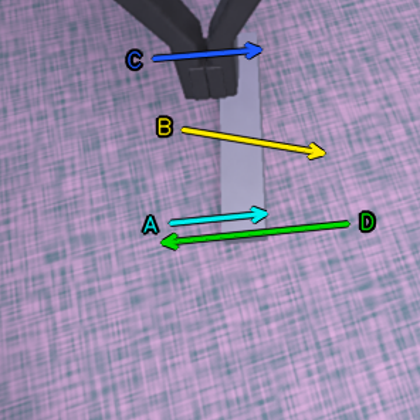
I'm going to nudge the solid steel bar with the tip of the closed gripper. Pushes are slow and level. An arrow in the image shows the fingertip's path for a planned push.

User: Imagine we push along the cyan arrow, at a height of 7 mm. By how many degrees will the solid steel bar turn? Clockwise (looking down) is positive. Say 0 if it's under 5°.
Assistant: -25
